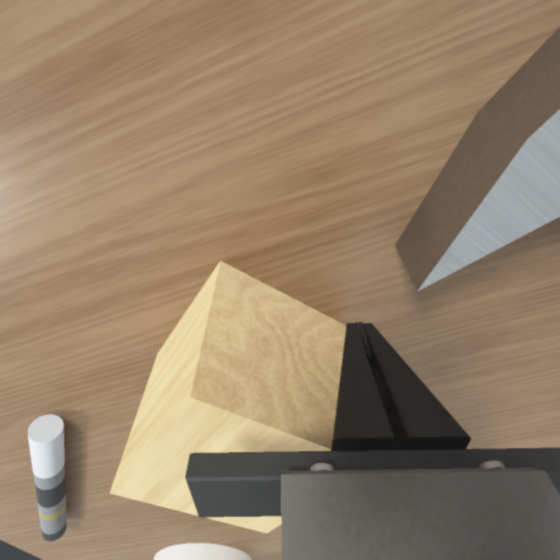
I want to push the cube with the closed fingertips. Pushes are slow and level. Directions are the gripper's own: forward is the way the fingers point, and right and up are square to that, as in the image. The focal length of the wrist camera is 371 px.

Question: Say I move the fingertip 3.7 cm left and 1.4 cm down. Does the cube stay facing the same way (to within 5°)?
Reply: No
